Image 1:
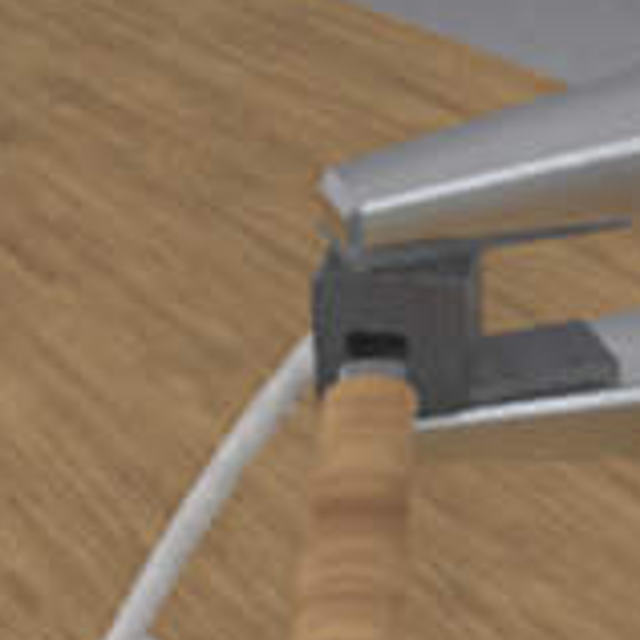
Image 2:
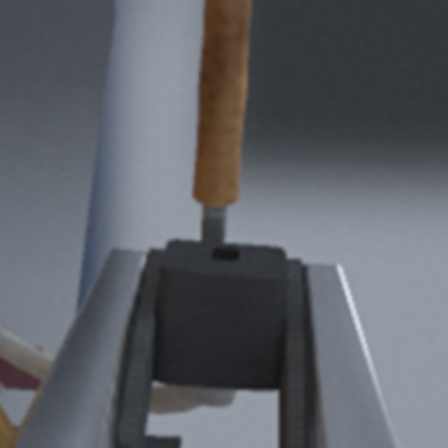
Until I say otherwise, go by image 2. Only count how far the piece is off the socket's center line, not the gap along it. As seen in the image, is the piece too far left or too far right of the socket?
Too far left

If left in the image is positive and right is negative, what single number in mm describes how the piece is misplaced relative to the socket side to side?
+1.9 mm

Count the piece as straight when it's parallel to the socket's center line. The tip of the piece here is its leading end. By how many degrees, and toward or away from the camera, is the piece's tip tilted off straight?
8 degrees, away from the camera.

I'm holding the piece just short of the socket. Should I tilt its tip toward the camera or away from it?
Toward the camera.
